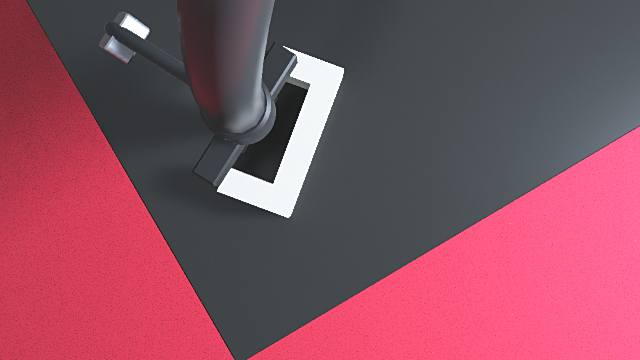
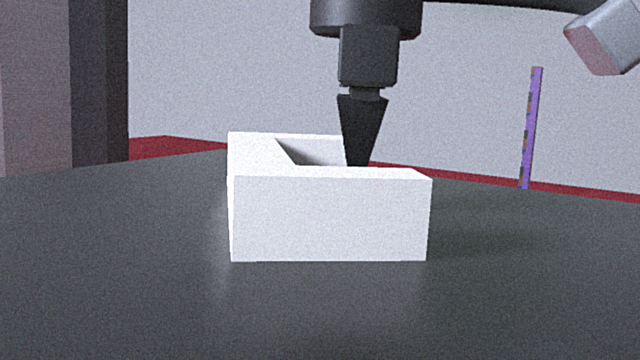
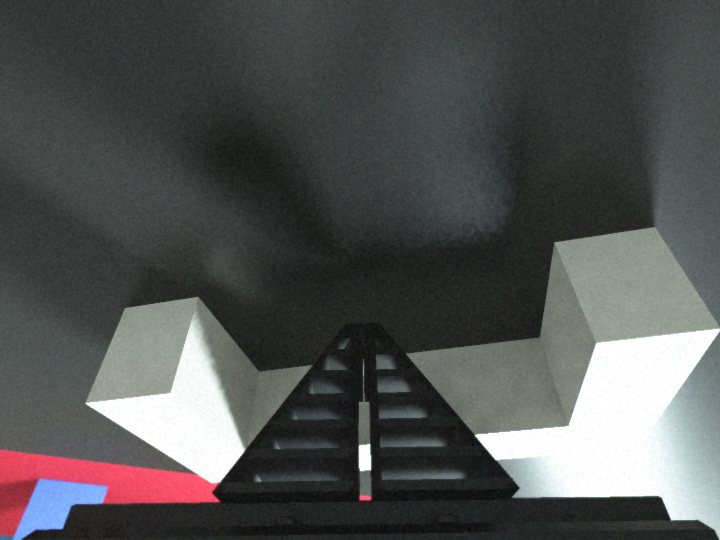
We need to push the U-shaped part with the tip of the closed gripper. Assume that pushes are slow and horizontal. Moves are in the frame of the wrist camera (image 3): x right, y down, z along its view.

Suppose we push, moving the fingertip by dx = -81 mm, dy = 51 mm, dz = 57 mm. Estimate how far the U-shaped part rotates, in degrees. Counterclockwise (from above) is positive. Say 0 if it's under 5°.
21

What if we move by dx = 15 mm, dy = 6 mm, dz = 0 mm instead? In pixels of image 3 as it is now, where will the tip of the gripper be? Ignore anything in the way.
(411, 347)

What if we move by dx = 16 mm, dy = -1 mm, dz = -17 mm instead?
(422, 332)
